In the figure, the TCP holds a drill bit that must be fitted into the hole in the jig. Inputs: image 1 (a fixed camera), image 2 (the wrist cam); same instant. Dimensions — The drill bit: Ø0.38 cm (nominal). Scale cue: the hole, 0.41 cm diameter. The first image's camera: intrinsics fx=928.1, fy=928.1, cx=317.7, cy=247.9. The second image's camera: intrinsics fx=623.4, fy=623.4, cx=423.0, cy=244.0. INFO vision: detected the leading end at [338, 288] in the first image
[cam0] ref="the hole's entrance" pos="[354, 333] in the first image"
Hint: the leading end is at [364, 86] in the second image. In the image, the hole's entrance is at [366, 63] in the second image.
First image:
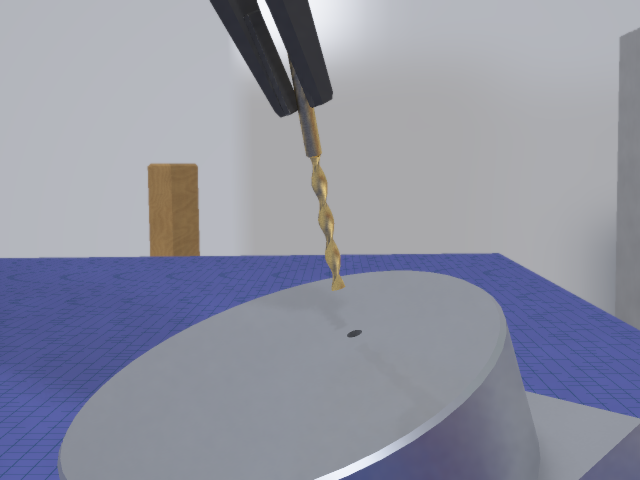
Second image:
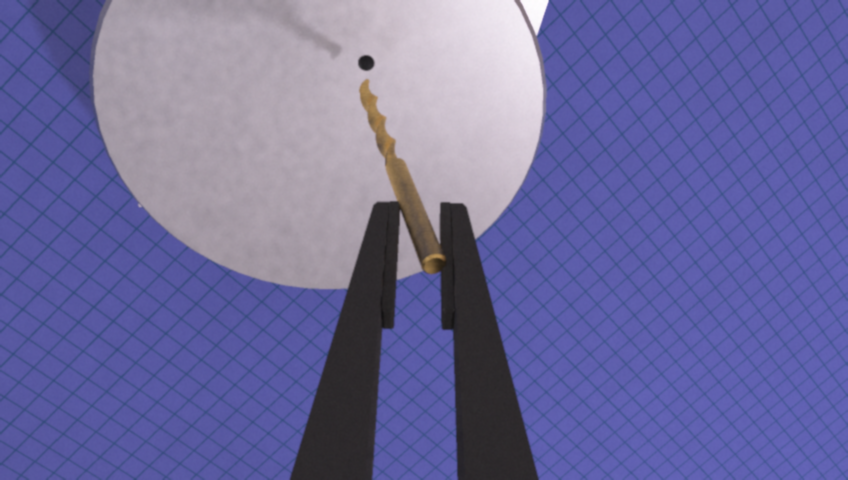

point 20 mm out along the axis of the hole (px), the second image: [368, 102]

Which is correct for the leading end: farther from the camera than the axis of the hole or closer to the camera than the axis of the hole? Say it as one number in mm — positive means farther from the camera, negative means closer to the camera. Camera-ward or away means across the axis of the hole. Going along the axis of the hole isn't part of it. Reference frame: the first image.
+0.7
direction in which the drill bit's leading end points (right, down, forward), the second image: [-0.23, -0.61, 0.76]

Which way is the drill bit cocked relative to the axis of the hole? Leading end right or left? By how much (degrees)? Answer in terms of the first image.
left, 7 degrees

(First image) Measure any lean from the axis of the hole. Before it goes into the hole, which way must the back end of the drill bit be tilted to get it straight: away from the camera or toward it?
The back end must be tilted 4° away from the camera.
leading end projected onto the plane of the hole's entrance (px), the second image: [362, 61]
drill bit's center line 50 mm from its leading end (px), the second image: [413, 213]
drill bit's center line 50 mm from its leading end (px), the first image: [303, 94]
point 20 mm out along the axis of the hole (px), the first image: [331, 262]
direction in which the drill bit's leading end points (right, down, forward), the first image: [0.17, 0.92, 0.36]
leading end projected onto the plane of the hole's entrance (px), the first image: [352, 332]
